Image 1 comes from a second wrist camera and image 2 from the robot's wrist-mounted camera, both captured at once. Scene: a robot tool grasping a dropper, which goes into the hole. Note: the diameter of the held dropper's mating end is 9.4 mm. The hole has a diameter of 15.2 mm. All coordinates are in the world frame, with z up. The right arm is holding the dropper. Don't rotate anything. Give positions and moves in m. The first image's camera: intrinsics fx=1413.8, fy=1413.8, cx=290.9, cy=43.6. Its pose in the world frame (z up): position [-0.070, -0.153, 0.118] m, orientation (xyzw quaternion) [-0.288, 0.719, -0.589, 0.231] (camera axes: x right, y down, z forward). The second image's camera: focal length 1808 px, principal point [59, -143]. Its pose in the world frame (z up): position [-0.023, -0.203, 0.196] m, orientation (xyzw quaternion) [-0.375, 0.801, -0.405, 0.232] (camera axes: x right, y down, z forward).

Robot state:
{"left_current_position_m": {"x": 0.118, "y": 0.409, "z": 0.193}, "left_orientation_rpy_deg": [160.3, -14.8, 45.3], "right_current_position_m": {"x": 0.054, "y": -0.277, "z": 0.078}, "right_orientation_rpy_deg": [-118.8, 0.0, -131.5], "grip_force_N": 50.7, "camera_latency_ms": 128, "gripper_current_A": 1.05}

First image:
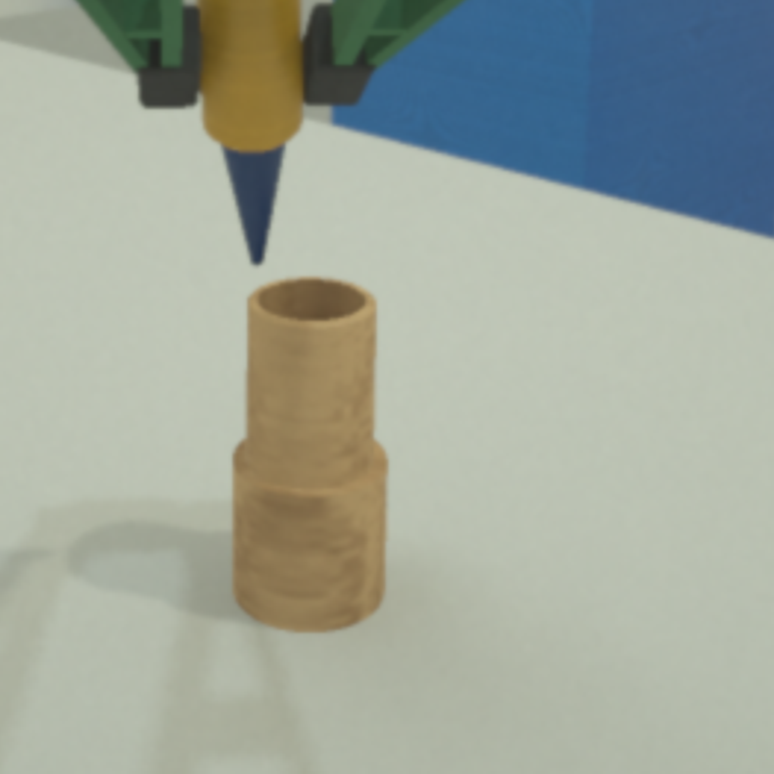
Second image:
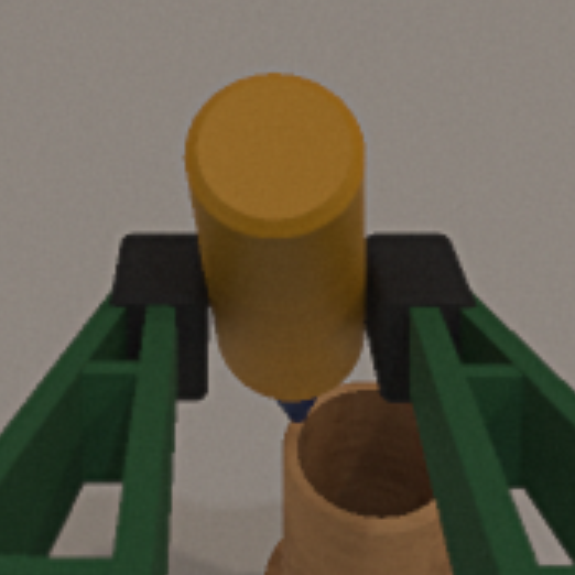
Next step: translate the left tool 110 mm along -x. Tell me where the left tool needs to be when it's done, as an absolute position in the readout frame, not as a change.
{"x": 0.008, "y": 0.409, "z": 0.193}
